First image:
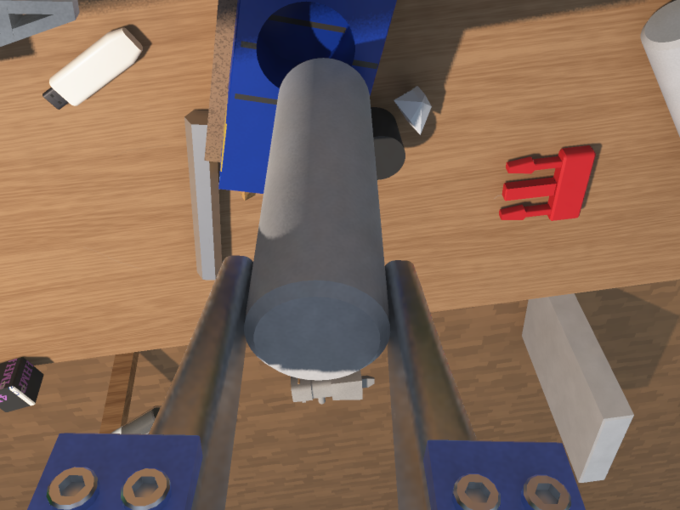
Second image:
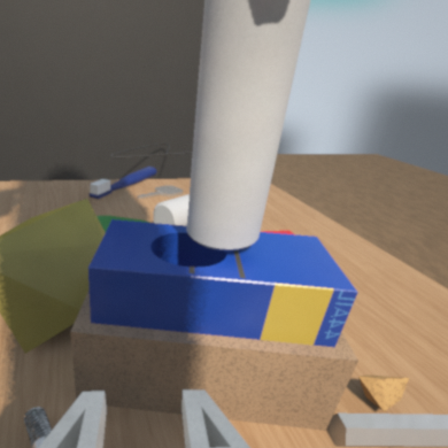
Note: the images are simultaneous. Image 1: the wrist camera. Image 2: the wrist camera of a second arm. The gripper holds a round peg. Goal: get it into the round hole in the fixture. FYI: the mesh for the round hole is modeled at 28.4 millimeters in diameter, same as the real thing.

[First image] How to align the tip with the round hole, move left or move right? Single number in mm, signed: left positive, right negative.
3.4
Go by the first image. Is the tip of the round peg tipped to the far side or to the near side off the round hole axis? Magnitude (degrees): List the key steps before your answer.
If it were straight, the round peg would be seen about 30° from end-on
It's seen about 27° from end-on
Its back end leans 30 - 27 = 3° to the near side, so its tip points to the far side
Final answer: 3° to the far side
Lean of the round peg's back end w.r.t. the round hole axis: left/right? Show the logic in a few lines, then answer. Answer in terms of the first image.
Tip at (324, 98)
50 mm back along its center line: (321, 197)
If it were straight, that would be at (340, 205)
The difference has a component of 17.5 px left
At about 4.18 px/mm, that's 17.5 / 4.18 = 4.2 mm
Its back end leans asin(4.2 / 50) = 5° that way, so its tip points right
Final answer: Left
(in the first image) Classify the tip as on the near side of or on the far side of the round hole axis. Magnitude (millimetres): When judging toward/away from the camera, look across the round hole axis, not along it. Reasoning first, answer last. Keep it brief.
The first image: tip at (324, 98), round hole at (306, 51)
The second image: tip at (221, 234), round hole at (188, 248)
Let g be the gap along the axis, d the offset away from the first image's camera, and s the offset to the right in the first image
s ≈ 3.4 mm
In the first image it looks 14.0 mm out along the axis: 0.44 g + 0.9 d - 0.02 s = 14.0
In the second image it looks 6.6 mm out along the axis: 0.9 g + 0.16 d + 0.41 s = 6.6
Solving: g = 3.3 mm, d = 14.0 mm
Final answer: 14.0 mm to the far side
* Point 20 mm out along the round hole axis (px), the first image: (310, 86)
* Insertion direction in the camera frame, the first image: [-0.09, -0.69, 0.71]
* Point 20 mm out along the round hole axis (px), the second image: (194, 196)
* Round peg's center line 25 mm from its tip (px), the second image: (231, 170)
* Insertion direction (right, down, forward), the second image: [-0.05, 0.86, 0.51]
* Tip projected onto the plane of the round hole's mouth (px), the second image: (220, 242)
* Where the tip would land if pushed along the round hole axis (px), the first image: (323, 93)
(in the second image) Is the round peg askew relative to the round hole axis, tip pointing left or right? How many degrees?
1° right
